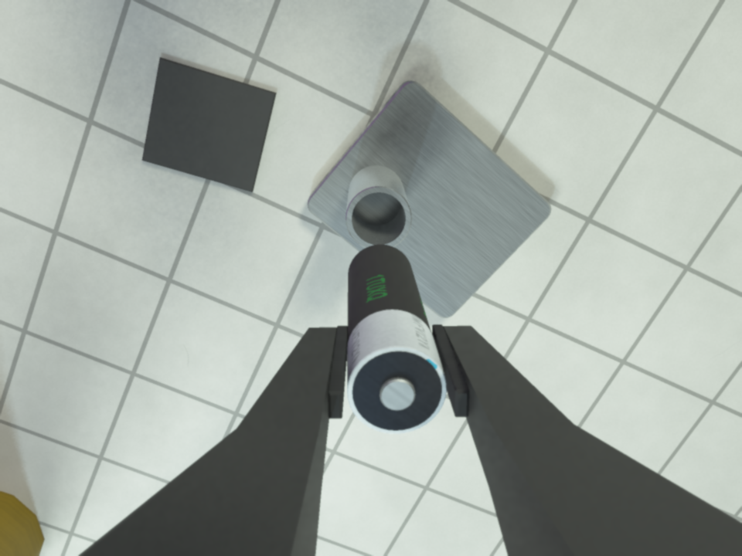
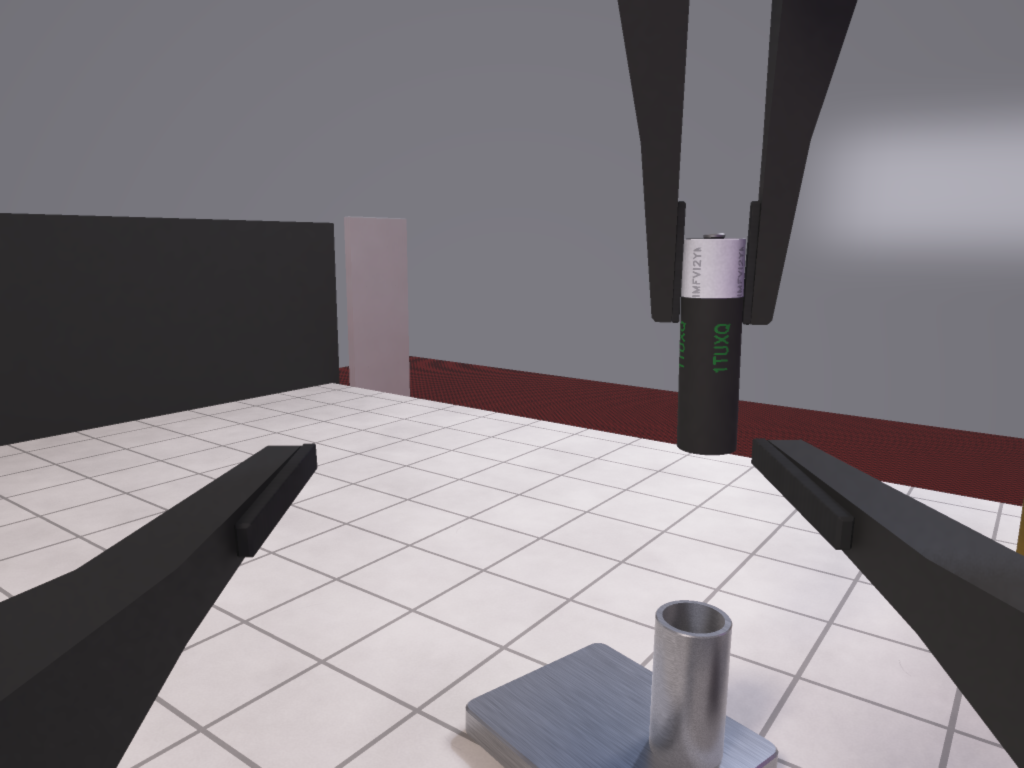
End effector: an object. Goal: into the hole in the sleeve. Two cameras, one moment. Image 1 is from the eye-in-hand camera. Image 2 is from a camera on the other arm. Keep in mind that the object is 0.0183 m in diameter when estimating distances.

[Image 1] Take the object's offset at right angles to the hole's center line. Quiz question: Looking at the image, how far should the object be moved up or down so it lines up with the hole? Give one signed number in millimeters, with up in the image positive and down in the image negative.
+2.0 mm

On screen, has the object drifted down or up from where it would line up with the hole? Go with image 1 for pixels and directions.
Down

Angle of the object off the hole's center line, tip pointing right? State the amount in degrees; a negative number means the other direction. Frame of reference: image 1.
-1.3
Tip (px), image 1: (380, 274)
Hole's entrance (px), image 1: (378, 219)
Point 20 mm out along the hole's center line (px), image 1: (380, 233)
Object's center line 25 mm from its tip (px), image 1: (384, 308)
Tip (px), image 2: (706, 448)
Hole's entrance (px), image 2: (693, 617)
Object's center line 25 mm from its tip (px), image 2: (709, 370)
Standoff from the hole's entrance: 57.1 mm
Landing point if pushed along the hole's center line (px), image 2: (696, 614)
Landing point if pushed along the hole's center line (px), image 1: (376, 224)
